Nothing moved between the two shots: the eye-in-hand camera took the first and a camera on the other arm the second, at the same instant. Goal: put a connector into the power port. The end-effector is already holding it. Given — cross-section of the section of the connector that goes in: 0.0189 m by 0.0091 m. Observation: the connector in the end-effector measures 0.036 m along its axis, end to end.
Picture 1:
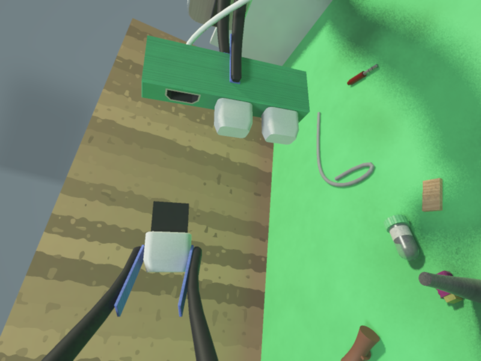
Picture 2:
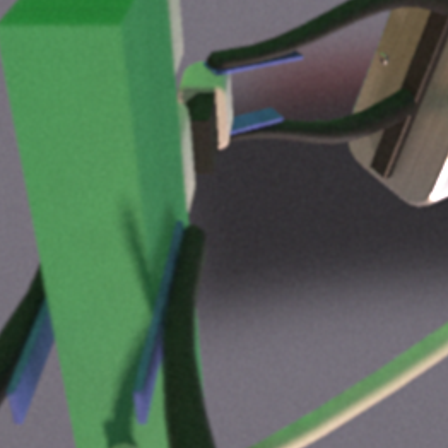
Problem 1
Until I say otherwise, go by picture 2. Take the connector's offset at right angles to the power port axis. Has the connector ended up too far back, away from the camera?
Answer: Yes
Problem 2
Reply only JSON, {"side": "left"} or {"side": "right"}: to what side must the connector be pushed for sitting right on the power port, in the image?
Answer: {"side": "right"}
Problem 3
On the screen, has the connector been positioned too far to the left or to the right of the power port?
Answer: It has been positioned too far to the left.
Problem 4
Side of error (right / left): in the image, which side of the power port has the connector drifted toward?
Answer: Left
